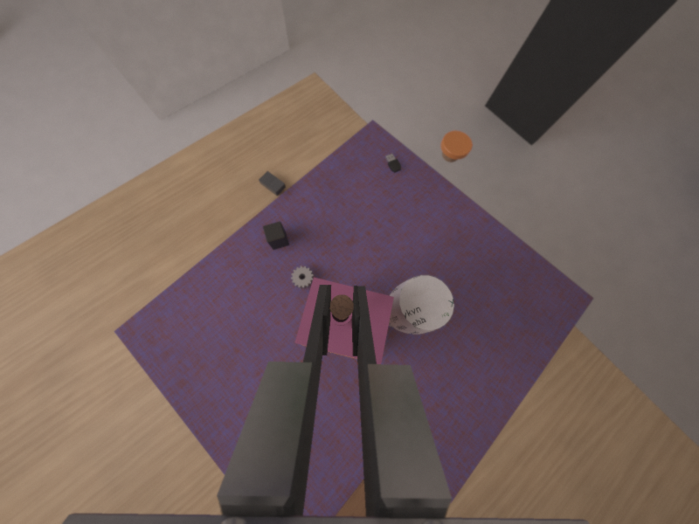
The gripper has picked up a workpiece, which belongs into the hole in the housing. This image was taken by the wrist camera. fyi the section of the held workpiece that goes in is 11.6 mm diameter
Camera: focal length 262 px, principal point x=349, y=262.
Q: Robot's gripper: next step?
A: It's lined up and straight, so guide it straight in.
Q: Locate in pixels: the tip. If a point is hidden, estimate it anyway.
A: x=341, y=311
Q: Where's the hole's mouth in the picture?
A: x=340, y=313
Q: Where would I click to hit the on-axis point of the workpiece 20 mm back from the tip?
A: x=341, y=308
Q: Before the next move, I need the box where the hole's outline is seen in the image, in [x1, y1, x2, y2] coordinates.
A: [331, 304, 349, 322]
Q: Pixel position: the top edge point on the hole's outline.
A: x=340, y=304
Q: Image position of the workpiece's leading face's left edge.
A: x=334, y=311
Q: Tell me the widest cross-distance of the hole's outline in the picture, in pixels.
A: 18
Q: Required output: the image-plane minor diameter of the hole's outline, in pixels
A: 18
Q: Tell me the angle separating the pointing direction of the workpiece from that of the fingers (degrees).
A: 36
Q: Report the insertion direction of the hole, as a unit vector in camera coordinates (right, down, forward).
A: [-0.03, 0.28, 0.96]
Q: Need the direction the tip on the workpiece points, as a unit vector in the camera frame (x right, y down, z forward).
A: [-0.03, 0.26, 0.97]
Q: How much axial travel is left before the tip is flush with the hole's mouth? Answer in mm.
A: Hard to tell from nearly end-on: probably 2 to 21 mm. A look from the side would settle it.
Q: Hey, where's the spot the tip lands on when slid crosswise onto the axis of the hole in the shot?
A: x=340, y=311
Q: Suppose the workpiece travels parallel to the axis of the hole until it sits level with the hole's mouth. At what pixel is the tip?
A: x=341, y=313
